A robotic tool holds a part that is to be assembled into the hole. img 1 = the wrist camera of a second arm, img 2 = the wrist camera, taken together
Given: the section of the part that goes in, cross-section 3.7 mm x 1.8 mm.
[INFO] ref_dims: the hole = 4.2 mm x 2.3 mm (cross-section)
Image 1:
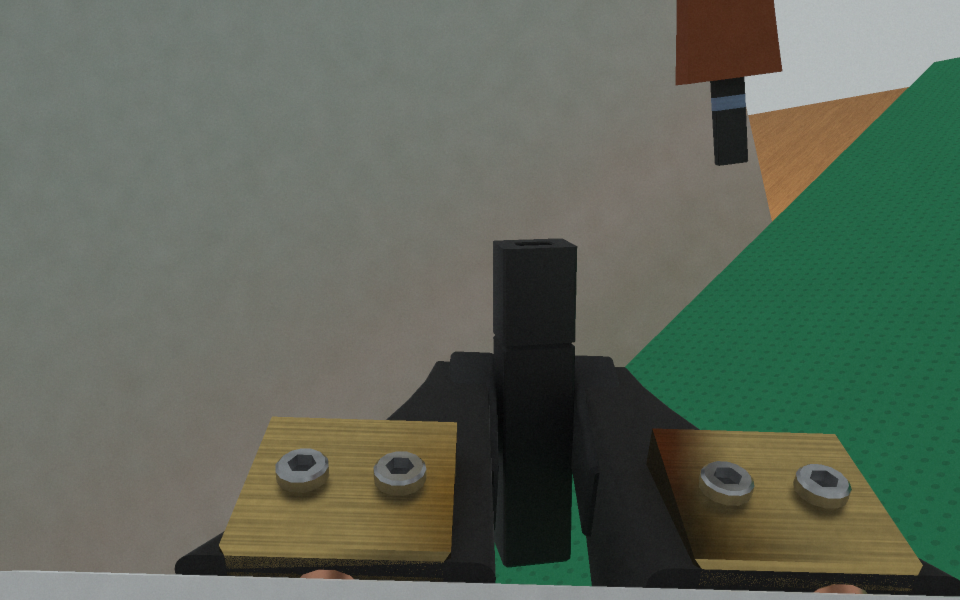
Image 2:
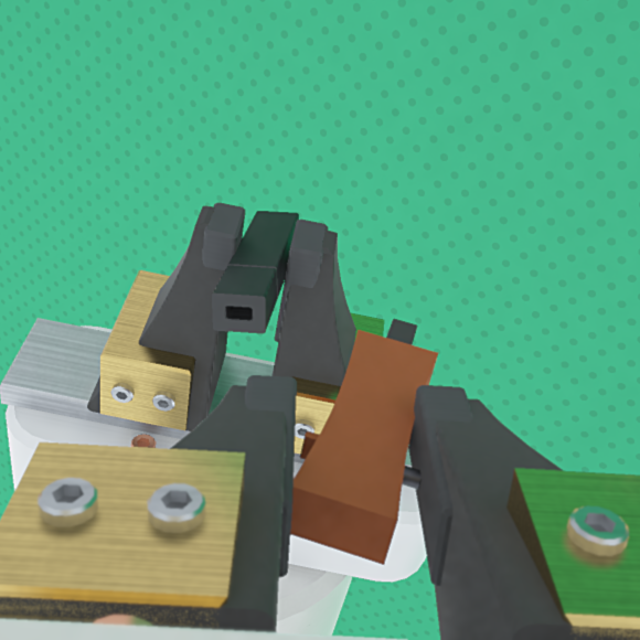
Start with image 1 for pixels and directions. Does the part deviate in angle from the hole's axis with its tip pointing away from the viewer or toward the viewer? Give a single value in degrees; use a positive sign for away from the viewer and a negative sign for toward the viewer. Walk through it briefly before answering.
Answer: If it were straight, the part would be seen about 87° from end-on
It's seen about 84° from end-on
Its tail end leans 87 - 84 = 3° toward the viewer, so its tip points away from the viewer
Answer: 3
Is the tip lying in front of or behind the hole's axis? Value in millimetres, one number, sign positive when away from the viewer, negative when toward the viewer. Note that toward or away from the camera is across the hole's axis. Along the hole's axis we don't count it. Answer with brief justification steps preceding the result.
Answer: Image 1: tip at (731, 163), hole at (534, 243)
Image 2: tip at (404, 326), hole at (238, 313)
Let g be the gap along the axis, d the offset away from image 1's camera, and s the offset to the right in image 1
s ≈ 22.8 mm
In image 1 it looks 10.0 mm out along the axis: 0.99 g + 0.15 d - 0.02 s = 10.0
In image 2 it looks -8.0 mm out along the axis: 0.48 g - 0.88 d - 0.02 s = -8.0
Solving: g = 8.6 mm, d = 13.2 mm
Answer: 13.2
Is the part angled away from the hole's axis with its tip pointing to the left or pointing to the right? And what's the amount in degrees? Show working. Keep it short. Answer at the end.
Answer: Tip at (731, 163)
10 mm back along its center line: (727, 80)
If it were straight, that would be at (736, 79)
The difference has a component of 10.0 px to the left
At about 8.63 px/mm, that's 10.0 / 8.63 = 1.2 mm
Its tail end leans asin(1.2 / 10) = 7° that way, so its tip points to the right
Answer: 7 degrees right
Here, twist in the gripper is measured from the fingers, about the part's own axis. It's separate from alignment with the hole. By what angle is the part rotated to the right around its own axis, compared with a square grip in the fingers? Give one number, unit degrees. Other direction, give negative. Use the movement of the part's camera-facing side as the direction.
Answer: -7
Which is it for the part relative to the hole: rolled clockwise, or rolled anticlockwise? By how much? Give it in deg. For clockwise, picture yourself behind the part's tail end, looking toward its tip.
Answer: 10 degrees clockwise
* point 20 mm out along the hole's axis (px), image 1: (535, 63)
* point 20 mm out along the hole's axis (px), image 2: (210, 377)
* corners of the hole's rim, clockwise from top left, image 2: (225, 306), (251, 308), (252, 321), (225, 319)
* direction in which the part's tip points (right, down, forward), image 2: [0.25, -0.42, 0.87]
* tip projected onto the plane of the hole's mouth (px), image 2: (405, 301)
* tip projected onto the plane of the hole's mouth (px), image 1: (726, 231)
